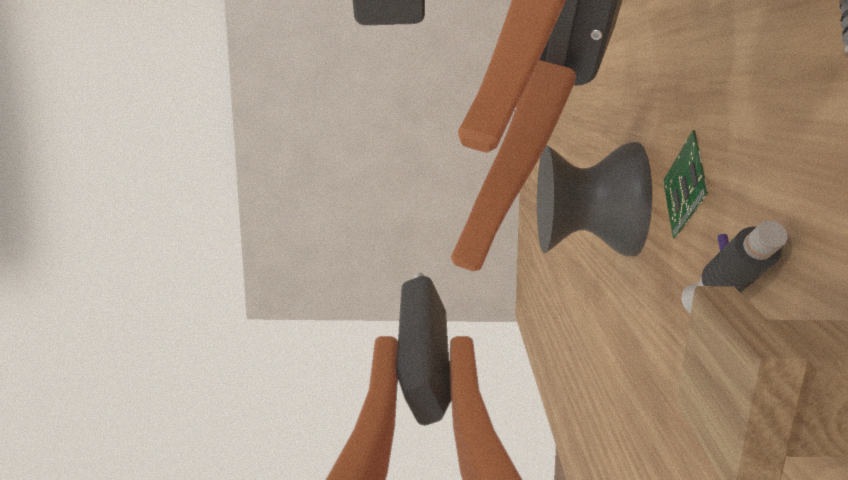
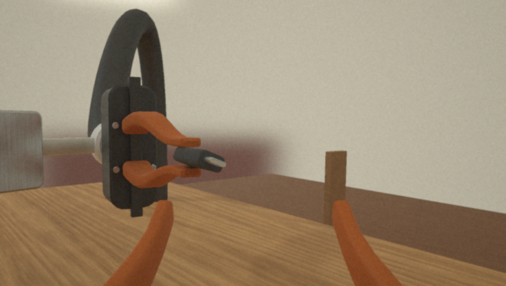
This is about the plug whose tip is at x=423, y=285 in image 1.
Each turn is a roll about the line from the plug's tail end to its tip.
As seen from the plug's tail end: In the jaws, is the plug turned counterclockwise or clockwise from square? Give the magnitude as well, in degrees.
counterclockwise, 22.6 degrees

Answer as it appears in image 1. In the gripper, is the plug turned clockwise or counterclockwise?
counterclockwise

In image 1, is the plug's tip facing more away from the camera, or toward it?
away

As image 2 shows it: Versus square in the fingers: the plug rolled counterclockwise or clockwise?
clockwise
